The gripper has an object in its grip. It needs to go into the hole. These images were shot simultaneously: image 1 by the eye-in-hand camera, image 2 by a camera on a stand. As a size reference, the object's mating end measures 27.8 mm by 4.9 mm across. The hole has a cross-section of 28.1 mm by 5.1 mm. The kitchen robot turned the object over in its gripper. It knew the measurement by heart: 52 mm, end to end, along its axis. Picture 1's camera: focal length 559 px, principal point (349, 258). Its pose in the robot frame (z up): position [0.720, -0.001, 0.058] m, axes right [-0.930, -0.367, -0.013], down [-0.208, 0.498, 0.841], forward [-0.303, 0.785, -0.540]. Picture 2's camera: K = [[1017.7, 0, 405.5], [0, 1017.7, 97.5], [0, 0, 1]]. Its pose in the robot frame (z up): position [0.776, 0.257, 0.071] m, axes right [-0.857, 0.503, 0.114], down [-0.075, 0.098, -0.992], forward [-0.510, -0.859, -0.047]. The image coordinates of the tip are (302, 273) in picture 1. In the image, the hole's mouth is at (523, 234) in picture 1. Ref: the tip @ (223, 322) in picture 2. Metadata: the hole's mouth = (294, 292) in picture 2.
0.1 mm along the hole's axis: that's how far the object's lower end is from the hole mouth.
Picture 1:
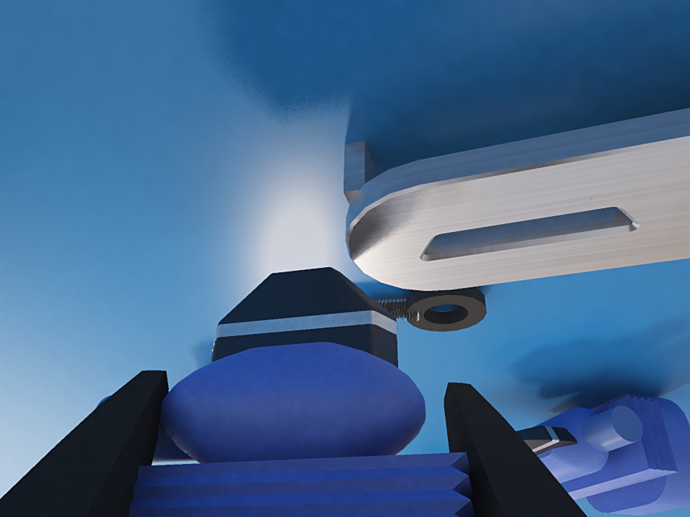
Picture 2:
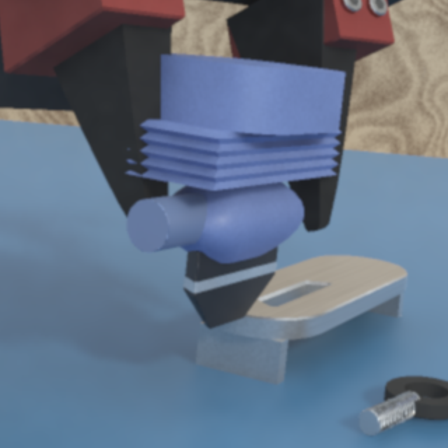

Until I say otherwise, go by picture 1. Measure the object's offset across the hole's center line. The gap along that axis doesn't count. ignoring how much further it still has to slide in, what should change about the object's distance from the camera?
make it closer
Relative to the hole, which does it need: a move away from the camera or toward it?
toward
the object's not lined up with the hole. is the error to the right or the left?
to the left
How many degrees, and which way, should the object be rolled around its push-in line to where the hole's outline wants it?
4° counterclockwise.
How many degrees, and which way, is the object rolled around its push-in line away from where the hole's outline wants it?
4° clockwise.
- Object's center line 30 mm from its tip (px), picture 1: (287, 481)
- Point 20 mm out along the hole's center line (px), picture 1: (550, 374)
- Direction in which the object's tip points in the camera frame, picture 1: [0.01, -0.84, 0.54]
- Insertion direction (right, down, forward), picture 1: [0.01, -0.84, 0.54]
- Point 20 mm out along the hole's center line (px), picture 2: (303, 205)
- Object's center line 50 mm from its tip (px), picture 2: (250, 71)
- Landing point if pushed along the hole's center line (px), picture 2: (223, 322)
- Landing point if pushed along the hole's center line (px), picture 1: (302, 272)
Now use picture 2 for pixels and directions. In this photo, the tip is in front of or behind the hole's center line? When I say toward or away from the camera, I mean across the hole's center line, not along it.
In front
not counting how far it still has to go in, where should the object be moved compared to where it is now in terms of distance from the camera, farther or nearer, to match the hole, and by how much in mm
farther, 29.5 mm
